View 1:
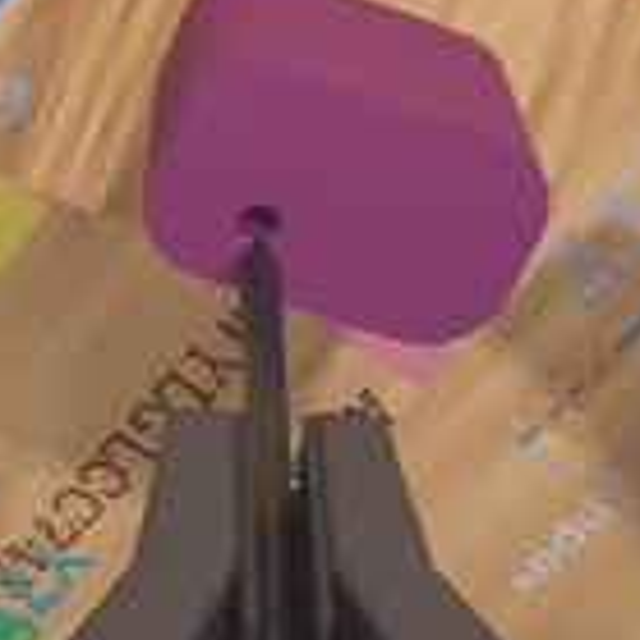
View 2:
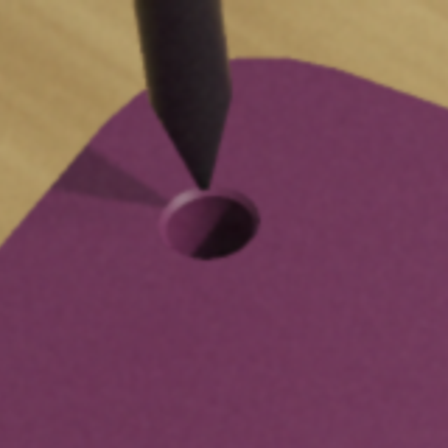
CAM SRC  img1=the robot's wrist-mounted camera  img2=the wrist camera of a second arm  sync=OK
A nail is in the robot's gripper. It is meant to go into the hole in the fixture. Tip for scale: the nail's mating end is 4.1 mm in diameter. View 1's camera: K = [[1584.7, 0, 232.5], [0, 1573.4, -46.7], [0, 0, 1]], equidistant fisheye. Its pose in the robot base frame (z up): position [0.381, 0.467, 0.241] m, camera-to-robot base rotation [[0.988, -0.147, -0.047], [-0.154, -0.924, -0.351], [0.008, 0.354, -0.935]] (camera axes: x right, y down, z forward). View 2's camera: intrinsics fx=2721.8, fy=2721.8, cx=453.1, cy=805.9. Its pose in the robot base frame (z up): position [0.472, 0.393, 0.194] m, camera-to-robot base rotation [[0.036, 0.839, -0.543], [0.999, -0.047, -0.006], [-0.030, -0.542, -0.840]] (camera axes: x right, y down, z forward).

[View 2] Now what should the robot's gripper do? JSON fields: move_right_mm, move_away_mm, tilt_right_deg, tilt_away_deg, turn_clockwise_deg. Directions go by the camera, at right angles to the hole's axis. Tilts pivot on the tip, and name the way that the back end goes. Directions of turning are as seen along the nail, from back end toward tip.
{"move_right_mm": 0.0, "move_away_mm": -0.1, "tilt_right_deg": 0, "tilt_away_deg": 0, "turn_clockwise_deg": 0}
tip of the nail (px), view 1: [258, 237]
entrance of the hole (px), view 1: [258, 225]
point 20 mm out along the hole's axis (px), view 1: [263, 330]
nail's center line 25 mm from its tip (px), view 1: [264, 374]
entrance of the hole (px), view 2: [209, 222]
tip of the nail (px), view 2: [204, 186]
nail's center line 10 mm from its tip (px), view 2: [181, 29]
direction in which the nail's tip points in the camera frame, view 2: [0.03, 0.54, 0.84]
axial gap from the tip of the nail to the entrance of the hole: 2.4 mm
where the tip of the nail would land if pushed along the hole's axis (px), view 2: [209, 221]
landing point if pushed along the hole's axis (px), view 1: [257, 225]
